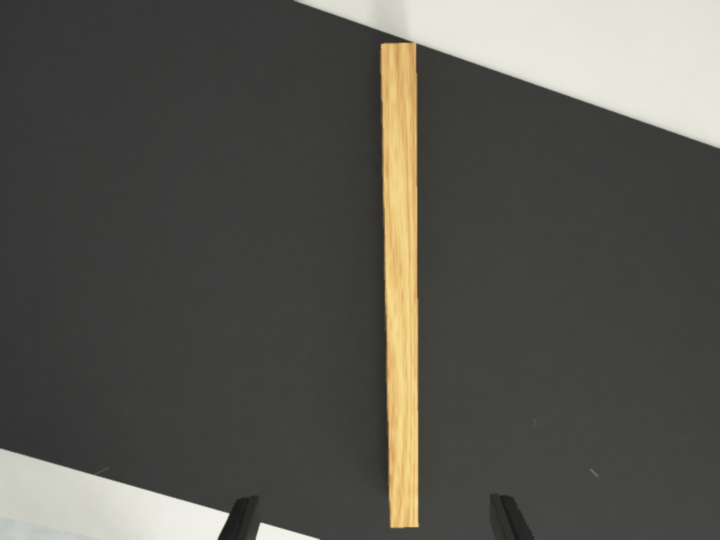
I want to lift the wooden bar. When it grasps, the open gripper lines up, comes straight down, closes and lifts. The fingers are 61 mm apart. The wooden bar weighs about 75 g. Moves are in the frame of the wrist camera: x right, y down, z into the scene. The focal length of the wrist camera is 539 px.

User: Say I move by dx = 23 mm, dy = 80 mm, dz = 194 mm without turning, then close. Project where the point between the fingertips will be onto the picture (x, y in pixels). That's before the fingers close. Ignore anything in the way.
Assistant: (402, 498)

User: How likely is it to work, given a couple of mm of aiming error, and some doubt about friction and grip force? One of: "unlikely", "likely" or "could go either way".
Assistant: likely
